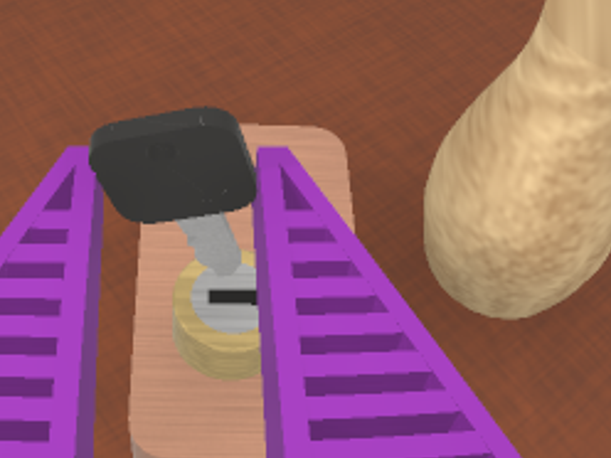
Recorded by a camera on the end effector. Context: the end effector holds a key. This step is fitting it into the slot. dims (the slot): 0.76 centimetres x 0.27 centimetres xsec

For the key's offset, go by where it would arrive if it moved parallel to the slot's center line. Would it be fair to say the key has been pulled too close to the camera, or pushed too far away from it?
pushed
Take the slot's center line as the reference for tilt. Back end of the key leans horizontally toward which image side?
Left
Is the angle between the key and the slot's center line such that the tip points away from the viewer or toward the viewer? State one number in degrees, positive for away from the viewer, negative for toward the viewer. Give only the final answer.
5
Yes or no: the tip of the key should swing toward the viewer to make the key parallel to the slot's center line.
Yes
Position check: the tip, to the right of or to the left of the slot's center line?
Left
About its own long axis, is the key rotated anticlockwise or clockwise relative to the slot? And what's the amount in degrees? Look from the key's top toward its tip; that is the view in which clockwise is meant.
Anticlockwise, 2°
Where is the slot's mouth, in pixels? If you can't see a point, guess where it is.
(232, 296)
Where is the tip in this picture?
(224, 270)
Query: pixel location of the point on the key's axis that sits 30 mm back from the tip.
(170, 159)
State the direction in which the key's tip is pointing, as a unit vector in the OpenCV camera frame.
[0.24, 0.59, 0.77]
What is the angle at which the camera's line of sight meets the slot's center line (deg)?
31°
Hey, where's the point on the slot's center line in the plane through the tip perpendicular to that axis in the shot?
(233, 289)
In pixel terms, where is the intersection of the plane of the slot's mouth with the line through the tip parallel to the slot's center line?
(223, 278)
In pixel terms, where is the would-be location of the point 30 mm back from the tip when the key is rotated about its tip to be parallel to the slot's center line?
(235, 145)
